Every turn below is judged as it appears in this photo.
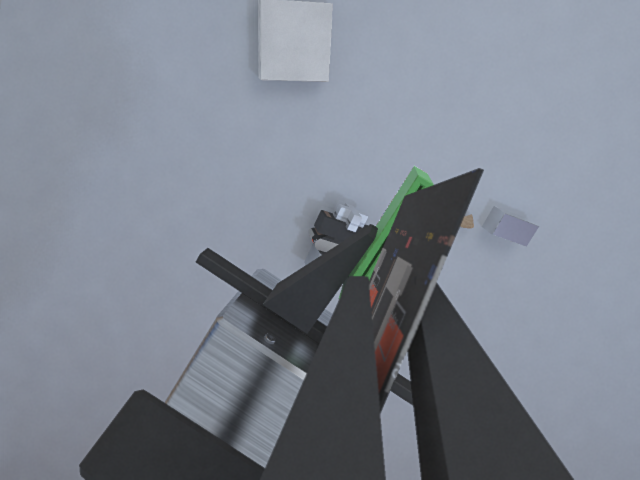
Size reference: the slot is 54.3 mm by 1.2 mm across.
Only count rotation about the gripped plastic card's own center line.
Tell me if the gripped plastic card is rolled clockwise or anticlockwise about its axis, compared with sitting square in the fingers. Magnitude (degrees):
Clockwise, 22°

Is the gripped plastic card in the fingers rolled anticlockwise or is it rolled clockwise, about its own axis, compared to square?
Clockwise
